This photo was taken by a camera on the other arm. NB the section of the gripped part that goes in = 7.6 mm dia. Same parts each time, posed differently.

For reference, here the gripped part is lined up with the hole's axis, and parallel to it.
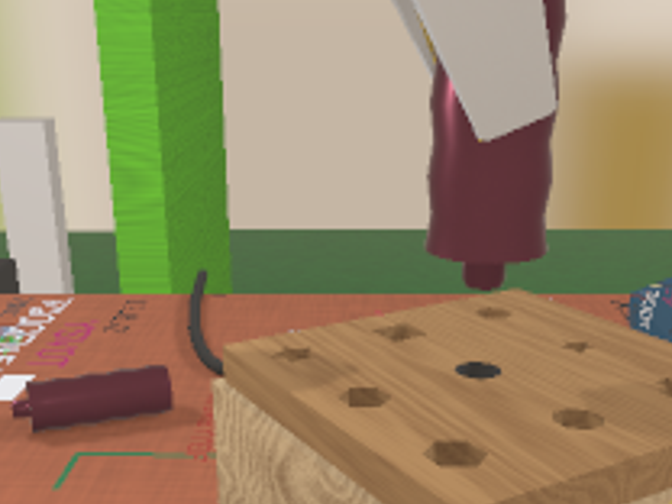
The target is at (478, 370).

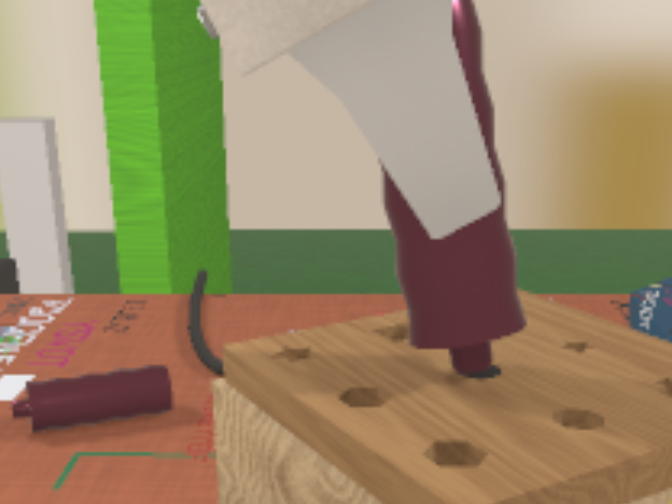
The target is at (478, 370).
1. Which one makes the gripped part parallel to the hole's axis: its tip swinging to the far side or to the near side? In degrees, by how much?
7° to the far side
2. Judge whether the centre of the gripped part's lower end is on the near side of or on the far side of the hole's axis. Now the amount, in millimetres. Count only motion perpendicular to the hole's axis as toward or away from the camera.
4 mm to the near side
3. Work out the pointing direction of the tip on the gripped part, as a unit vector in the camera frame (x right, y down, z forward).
[0.20, 0.96, 0.21]

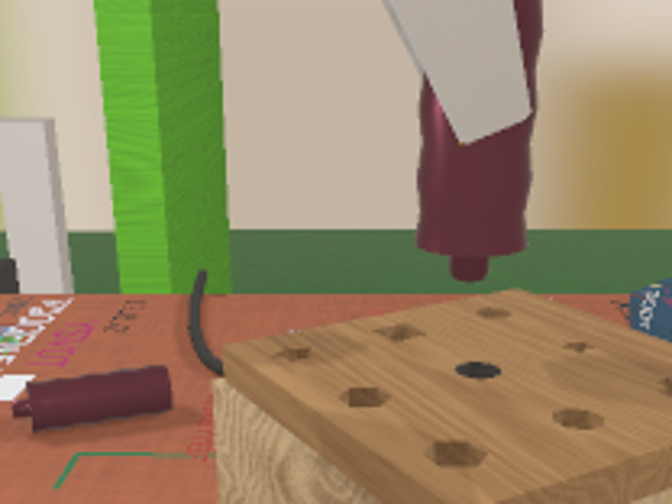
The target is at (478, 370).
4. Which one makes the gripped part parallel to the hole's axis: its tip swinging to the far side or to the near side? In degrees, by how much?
0°
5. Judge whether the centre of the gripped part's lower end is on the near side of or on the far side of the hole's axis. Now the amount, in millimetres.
12 mm to the far side
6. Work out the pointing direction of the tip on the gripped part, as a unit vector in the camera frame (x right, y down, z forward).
[0.02, 0.93, 0.37]

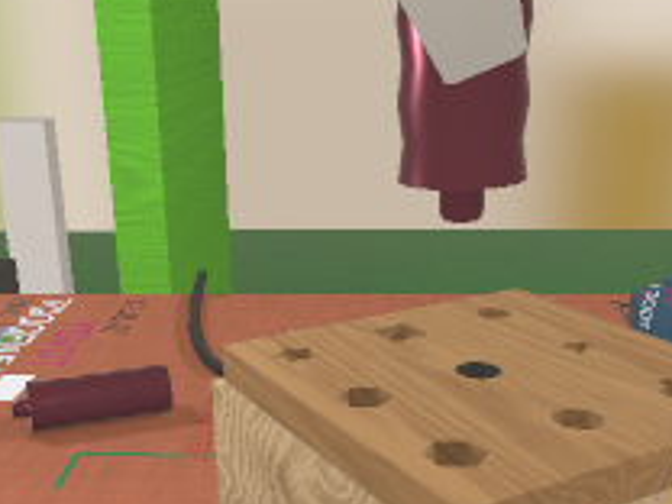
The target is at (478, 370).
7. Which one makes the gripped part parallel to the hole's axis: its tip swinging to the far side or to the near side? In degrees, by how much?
1° to the near side
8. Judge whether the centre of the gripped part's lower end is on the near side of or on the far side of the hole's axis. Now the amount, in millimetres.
6 mm to the near side
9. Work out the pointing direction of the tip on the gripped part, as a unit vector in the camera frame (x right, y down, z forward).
[0.05, 0.93, 0.37]

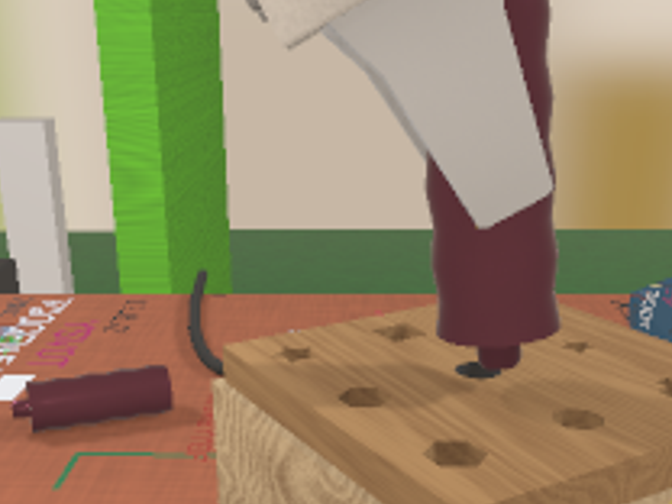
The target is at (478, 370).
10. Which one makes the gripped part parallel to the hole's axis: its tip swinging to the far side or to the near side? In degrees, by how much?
1° to the far side
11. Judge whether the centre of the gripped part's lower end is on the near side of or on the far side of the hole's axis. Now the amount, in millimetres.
7 mm to the near side
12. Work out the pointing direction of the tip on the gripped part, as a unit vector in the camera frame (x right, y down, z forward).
[0.12, 0.94, 0.33]

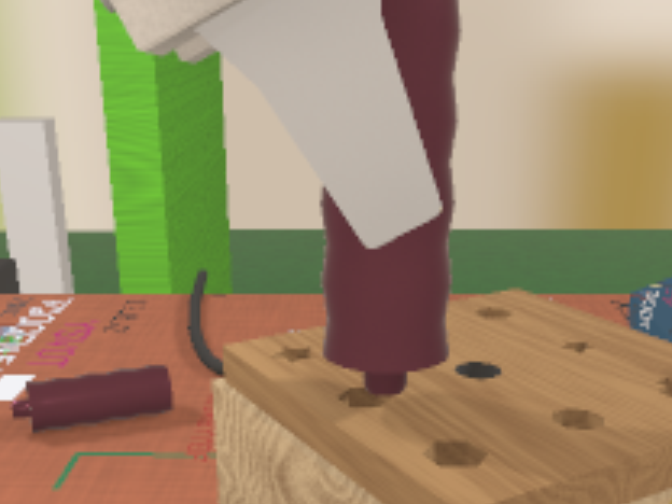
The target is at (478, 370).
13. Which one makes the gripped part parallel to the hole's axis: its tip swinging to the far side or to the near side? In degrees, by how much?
2° to the far side
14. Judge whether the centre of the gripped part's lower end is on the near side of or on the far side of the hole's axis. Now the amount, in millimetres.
17 mm to the near side
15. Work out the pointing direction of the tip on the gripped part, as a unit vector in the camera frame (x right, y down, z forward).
[0.02, 0.94, 0.34]

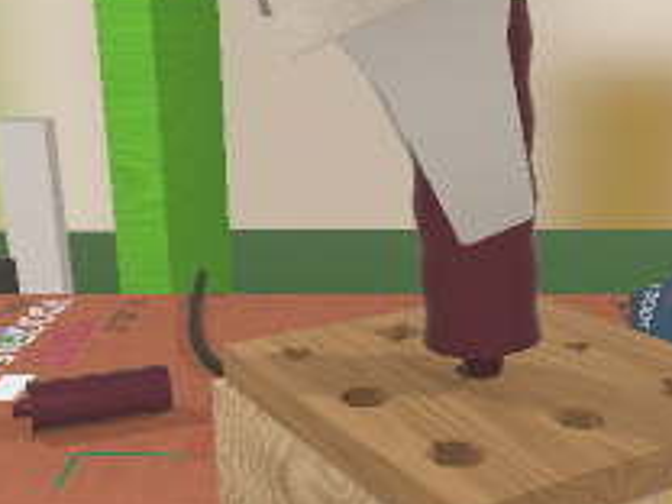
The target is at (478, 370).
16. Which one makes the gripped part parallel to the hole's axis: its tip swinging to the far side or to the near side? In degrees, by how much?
1° to the near side
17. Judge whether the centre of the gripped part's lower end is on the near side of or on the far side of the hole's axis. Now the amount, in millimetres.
2 mm to the near side
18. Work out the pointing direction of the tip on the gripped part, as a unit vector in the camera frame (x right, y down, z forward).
[0.12, 0.92, 0.37]

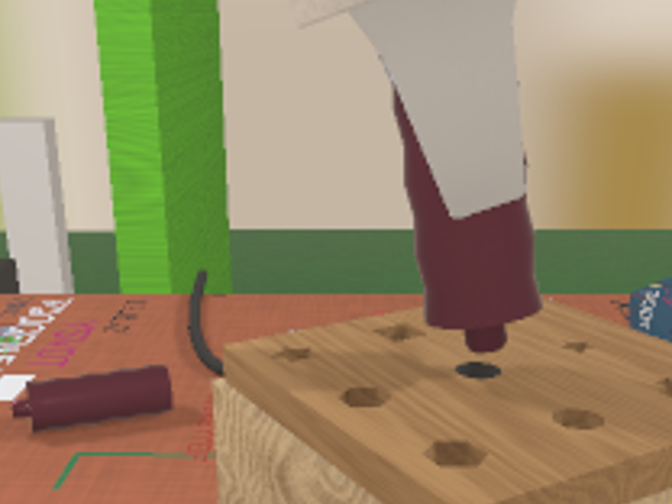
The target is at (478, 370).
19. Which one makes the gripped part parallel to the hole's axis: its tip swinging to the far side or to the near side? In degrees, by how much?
4° to the far side
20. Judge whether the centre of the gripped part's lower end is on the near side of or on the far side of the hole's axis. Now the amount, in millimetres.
1 mm to the near side
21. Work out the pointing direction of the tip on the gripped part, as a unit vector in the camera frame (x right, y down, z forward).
[0.18, 0.95, 0.27]
